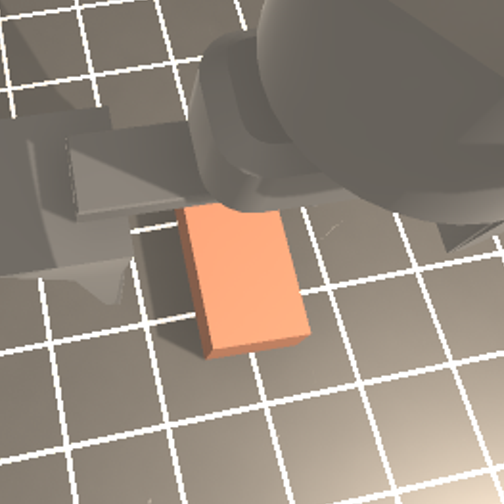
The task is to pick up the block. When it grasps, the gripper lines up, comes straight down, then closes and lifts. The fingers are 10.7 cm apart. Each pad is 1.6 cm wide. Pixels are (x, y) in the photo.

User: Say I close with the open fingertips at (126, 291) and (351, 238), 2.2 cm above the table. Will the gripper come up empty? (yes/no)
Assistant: no
